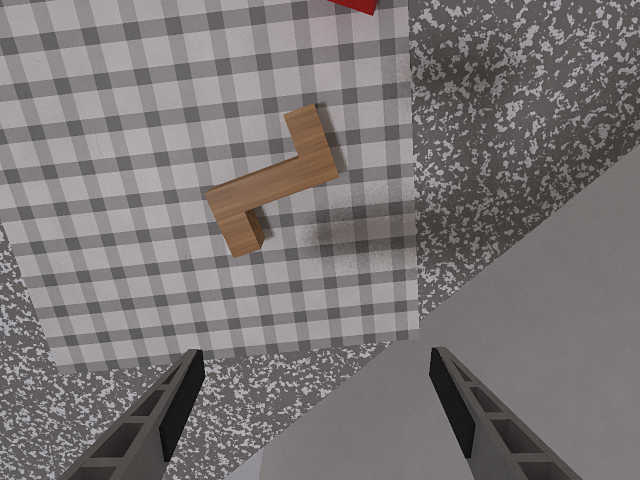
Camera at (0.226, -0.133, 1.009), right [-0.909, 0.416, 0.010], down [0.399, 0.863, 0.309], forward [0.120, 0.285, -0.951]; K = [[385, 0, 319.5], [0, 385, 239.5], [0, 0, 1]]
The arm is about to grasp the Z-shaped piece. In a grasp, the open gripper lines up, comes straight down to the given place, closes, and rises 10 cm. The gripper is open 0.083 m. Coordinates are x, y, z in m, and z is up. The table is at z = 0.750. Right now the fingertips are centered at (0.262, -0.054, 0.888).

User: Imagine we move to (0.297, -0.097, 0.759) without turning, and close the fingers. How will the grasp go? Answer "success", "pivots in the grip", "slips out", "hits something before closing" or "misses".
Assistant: success

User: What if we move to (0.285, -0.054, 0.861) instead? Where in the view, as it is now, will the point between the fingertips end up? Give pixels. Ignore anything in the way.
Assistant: (268, 343)

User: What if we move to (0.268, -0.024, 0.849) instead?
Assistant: (330, 366)

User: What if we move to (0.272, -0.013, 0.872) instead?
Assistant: (334, 420)

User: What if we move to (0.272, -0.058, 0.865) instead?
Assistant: (291, 329)
